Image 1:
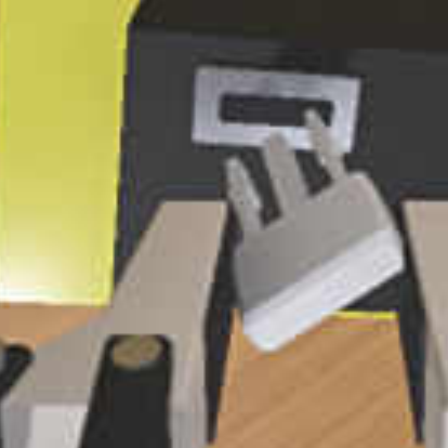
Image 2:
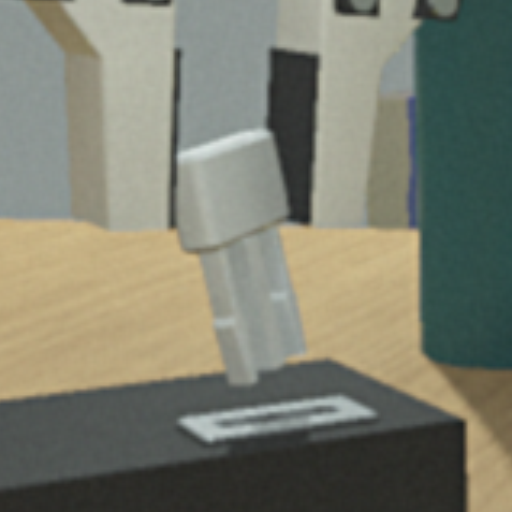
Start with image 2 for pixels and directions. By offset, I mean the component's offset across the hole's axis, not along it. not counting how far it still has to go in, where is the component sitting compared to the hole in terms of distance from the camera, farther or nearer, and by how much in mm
farther, 2.6 mm
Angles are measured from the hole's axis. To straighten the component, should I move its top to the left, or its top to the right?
Top to the right
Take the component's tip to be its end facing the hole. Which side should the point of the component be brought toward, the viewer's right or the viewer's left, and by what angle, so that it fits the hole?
The viewer's left, 10°
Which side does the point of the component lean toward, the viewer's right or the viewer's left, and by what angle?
The viewer's right, 10°
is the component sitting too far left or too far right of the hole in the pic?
too far left
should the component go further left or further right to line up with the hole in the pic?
further right
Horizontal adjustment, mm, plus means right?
0.9 mm
